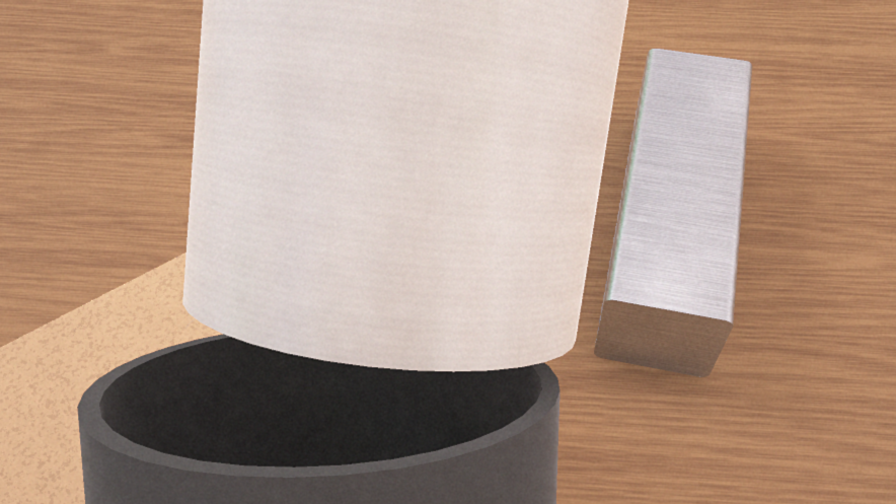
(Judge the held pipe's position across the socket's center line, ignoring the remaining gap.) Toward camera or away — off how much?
6.3 mm away from the camera.
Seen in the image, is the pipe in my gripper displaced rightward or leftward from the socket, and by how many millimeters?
Rightward, 5.0 mm
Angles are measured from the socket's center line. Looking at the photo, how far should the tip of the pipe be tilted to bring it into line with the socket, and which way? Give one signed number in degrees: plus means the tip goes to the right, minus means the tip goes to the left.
7°
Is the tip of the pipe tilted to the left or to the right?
The tip is tilted to the left.
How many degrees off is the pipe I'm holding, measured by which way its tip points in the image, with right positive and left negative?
-7°
